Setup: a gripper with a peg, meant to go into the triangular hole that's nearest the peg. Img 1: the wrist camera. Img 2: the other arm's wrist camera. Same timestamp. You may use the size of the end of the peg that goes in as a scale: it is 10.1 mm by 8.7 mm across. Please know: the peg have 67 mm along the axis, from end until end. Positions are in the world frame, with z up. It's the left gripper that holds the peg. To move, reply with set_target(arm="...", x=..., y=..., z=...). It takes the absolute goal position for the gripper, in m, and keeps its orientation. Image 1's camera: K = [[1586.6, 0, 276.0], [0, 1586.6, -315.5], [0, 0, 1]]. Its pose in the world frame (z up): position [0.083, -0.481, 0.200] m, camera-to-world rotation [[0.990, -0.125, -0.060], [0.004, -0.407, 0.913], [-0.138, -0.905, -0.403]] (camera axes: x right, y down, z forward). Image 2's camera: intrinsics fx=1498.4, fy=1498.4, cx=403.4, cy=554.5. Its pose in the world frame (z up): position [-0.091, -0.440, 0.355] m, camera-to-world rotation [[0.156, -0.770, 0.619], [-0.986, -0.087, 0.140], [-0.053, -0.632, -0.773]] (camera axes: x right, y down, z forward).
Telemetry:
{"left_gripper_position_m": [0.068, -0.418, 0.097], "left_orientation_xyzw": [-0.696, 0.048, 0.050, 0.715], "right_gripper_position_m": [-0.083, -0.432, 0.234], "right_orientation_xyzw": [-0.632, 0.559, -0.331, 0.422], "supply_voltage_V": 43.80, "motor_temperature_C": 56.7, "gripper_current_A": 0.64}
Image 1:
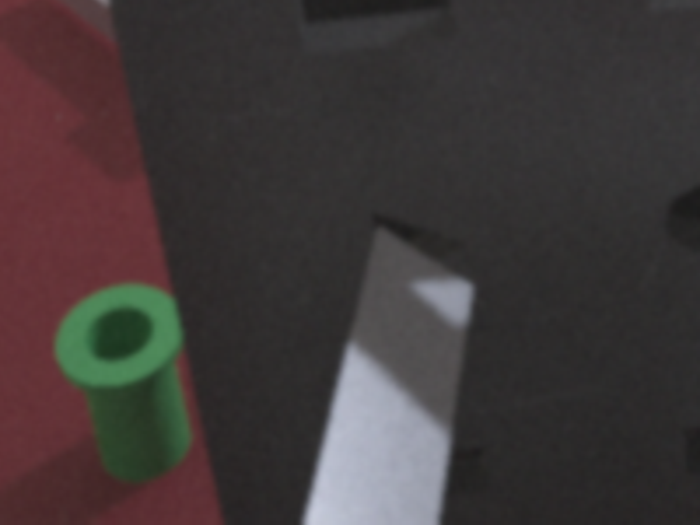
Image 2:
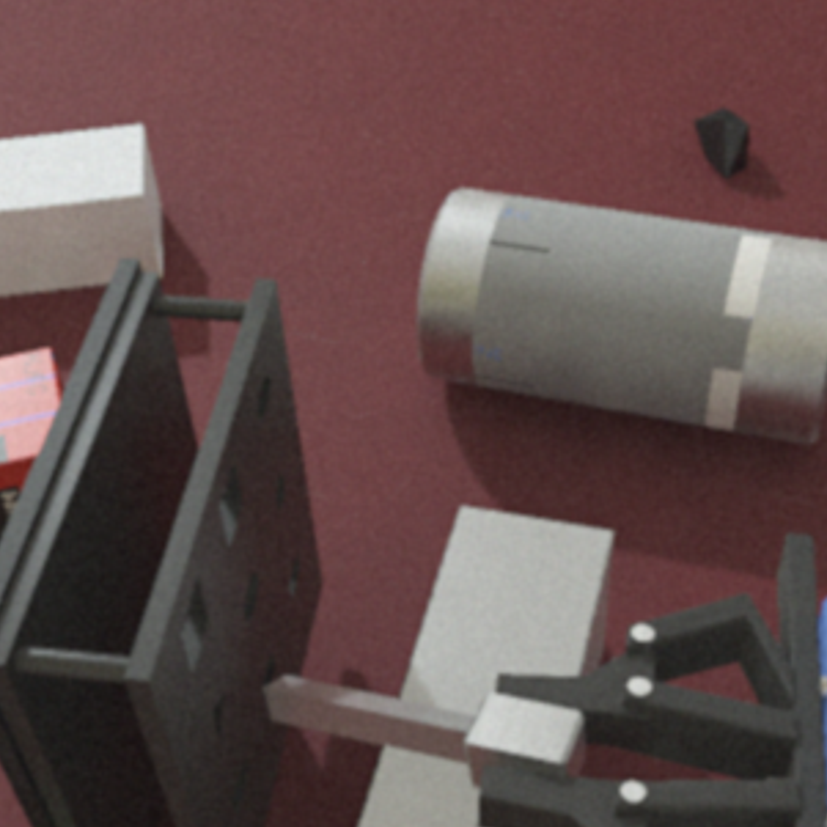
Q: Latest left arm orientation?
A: [-0.696, 0.048, 0.050, 0.715]
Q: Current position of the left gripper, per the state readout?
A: [0.068, -0.418, 0.097]
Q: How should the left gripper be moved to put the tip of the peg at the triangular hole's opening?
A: set_target(arm="left", x=0.068, y=-0.405, z=0.087)
